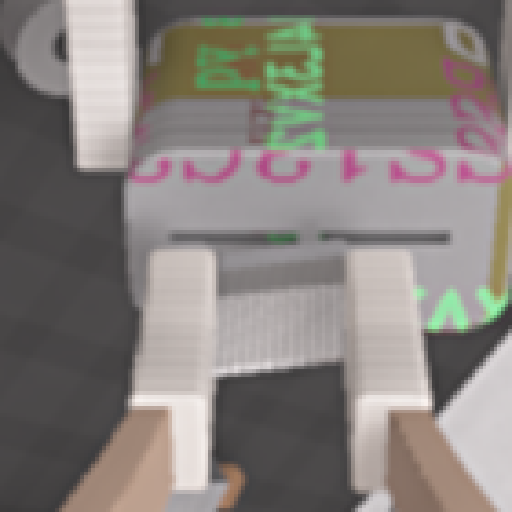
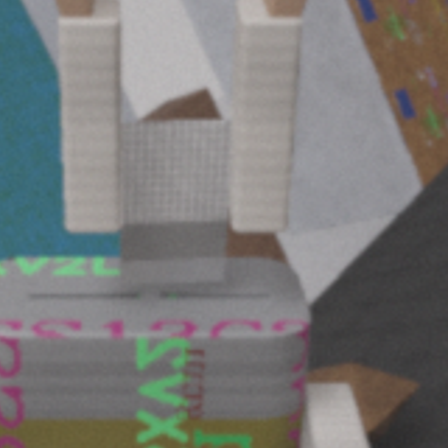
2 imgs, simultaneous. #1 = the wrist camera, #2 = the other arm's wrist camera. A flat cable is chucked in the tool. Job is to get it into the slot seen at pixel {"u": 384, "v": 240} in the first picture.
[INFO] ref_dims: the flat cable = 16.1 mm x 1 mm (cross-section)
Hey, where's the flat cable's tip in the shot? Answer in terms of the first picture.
(283, 249)

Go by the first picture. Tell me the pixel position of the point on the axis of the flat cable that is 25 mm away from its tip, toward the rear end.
(278, 365)

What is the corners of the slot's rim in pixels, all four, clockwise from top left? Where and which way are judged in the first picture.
(320, 234), (449, 234), (448, 245), (320, 245)

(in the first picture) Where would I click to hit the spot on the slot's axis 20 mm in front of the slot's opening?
(393, 333)

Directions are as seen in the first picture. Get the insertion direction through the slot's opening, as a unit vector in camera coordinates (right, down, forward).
[0.01, -0.59, 0.81]

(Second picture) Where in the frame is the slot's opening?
(85, 295)

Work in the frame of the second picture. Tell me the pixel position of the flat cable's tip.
(171, 281)

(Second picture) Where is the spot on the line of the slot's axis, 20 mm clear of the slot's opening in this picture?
(82, 169)

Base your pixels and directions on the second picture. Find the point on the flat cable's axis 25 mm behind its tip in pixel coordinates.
(178, 122)

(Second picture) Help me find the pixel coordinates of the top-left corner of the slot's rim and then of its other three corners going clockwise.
(31, 292), (140, 292), (140, 297), (30, 297)

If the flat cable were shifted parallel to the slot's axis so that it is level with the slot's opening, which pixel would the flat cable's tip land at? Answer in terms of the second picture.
(171, 295)

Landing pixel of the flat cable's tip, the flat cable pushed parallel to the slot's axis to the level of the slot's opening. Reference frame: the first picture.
(283, 239)

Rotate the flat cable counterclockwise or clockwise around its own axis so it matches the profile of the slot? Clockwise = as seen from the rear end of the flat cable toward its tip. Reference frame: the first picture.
clockwise

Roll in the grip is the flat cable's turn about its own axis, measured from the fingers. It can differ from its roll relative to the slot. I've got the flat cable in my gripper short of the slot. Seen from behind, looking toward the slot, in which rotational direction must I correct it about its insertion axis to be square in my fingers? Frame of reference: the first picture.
Clockwise

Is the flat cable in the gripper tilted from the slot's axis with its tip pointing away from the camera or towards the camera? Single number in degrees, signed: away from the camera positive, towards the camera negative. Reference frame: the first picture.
+1.9
